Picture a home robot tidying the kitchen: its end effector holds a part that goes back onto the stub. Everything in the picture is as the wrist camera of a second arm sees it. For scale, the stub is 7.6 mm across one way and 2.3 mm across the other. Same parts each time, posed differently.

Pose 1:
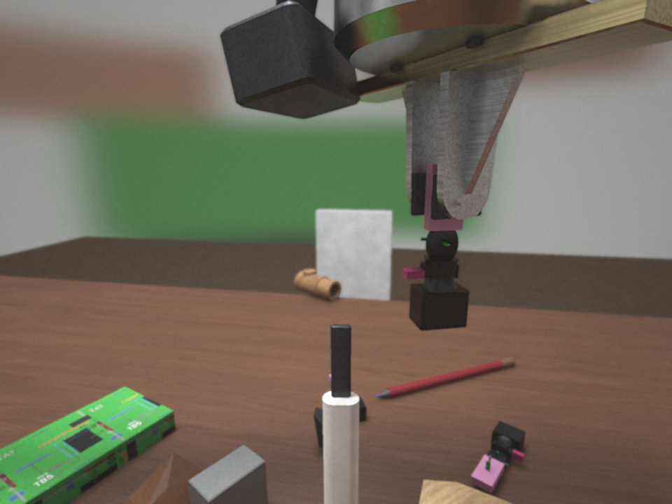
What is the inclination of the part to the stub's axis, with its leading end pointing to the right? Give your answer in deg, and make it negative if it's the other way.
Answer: -0.1
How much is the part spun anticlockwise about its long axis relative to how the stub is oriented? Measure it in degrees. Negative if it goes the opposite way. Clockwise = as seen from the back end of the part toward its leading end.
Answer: 11.9
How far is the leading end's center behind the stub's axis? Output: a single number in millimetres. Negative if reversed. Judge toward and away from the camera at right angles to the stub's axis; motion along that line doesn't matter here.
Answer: 5
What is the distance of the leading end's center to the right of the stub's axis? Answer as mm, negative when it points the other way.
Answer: 35
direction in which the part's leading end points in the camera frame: [0.00, 0.97, 0.25]

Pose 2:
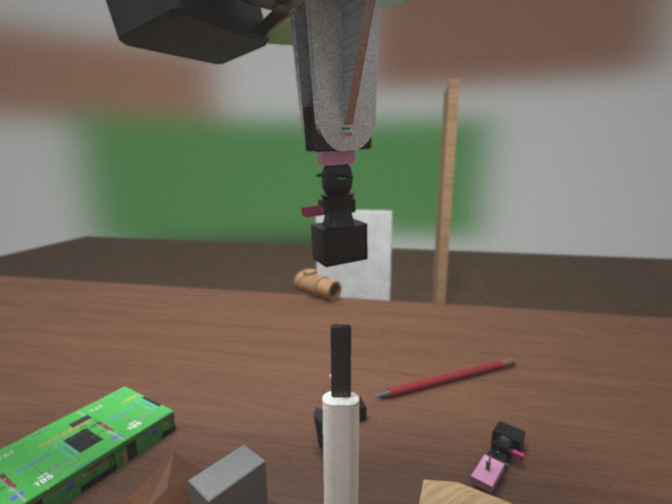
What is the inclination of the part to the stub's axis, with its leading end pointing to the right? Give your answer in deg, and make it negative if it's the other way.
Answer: 1.9
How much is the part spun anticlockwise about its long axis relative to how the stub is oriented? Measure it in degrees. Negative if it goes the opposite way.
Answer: 28.5
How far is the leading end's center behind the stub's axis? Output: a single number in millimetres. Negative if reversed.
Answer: 9
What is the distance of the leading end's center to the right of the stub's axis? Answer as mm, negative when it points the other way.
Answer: 0
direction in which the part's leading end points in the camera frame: [0.04, 0.95, 0.31]

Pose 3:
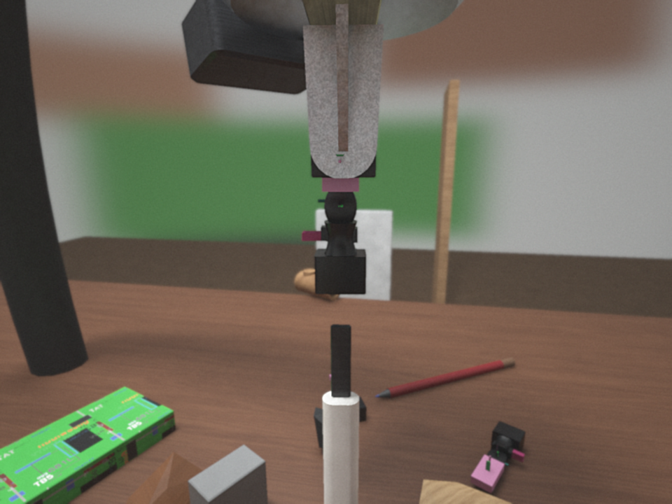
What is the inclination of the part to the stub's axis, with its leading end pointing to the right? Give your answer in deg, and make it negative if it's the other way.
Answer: 0.0
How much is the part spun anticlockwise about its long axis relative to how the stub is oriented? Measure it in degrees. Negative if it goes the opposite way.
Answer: 0.0
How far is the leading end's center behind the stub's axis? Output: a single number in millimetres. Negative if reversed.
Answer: 0
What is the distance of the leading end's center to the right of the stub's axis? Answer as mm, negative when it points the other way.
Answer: 0
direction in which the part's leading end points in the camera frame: [0.00, 0.97, 0.24]

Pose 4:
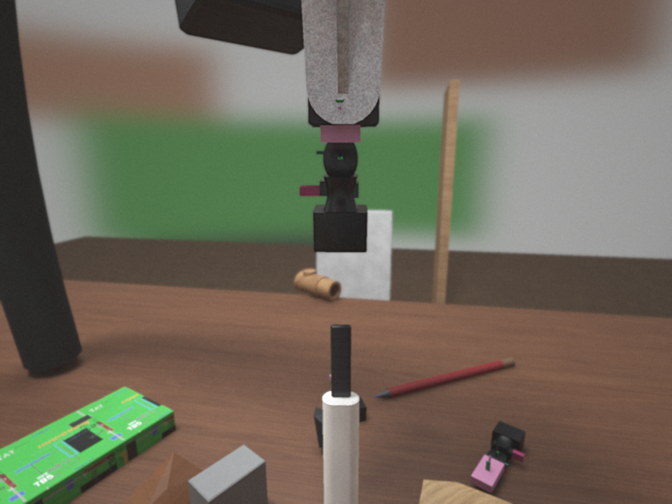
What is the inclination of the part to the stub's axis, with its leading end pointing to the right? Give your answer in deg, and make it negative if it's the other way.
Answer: 0.0
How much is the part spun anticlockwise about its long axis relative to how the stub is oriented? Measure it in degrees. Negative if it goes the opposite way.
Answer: 0.0
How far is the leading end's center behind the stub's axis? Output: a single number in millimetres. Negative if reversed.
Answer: -2
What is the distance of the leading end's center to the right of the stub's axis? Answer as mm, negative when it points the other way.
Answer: 0
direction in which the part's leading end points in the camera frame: [0.00, 0.94, 0.34]

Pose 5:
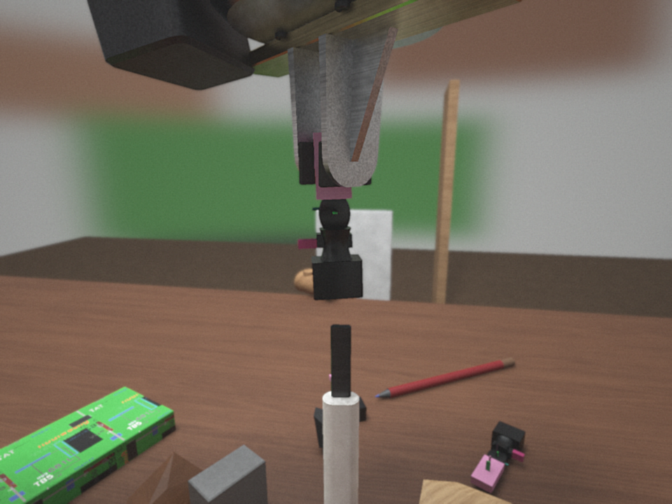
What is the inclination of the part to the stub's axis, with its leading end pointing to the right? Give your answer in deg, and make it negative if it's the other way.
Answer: 1.9
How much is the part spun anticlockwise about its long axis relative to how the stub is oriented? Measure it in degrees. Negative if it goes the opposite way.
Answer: 6.4
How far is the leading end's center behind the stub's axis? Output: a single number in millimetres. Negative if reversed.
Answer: 2
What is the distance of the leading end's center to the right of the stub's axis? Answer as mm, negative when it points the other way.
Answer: -1
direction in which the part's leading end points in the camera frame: [0.04, 0.98, 0.20]

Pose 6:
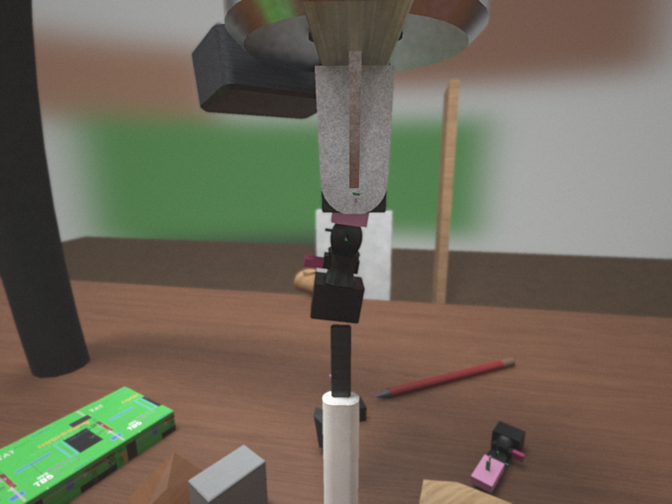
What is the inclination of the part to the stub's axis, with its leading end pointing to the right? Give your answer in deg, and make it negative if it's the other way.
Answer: -8.6
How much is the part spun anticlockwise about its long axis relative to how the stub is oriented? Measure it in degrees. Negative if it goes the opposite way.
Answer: 4.7
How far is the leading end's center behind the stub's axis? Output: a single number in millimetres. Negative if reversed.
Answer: 2
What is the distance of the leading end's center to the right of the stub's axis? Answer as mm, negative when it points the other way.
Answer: -2
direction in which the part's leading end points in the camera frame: [-0.15, 0.94, 0.31]

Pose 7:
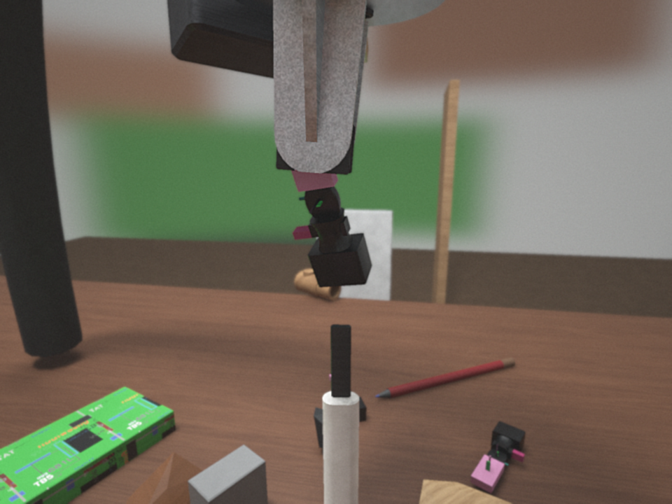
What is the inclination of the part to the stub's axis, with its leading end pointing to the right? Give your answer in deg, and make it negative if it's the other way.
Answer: 14.6
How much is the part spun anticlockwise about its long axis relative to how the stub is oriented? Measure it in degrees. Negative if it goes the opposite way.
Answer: -15.5
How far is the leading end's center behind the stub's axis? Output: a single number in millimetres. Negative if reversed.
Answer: 0
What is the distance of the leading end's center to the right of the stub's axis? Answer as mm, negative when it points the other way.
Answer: 2
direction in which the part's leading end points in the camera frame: [0.26, 0.84, 0.48]
